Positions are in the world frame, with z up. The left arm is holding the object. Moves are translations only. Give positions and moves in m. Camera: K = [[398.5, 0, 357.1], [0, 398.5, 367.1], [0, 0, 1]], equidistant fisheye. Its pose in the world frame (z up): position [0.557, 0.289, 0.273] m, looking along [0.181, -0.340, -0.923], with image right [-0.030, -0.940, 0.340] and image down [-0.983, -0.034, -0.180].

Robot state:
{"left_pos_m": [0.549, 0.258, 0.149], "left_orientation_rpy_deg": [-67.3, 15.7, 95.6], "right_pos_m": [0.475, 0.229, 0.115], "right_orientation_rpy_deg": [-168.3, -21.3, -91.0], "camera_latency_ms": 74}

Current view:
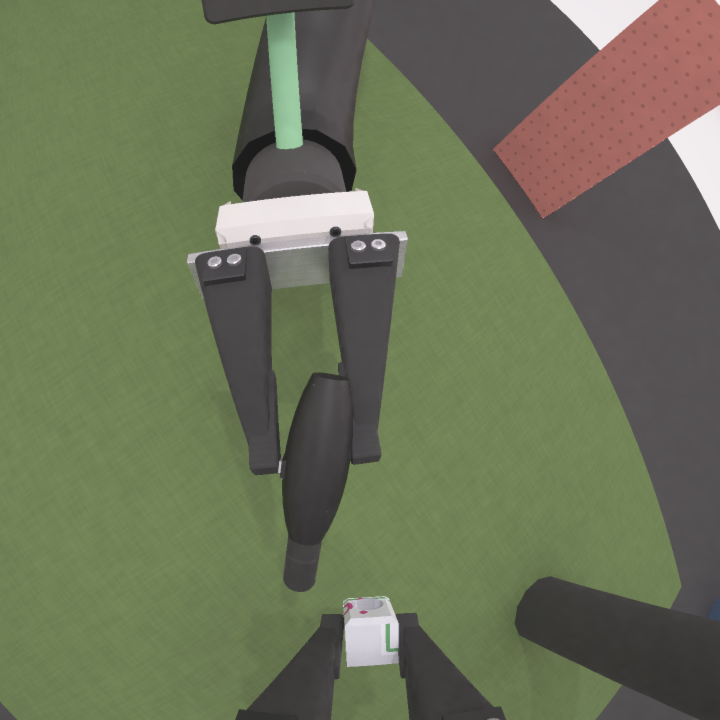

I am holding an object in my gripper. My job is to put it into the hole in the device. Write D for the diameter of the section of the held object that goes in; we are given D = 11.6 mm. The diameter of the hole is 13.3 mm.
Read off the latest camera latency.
74 ms

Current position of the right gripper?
[0.475, 0.229, 0.115]
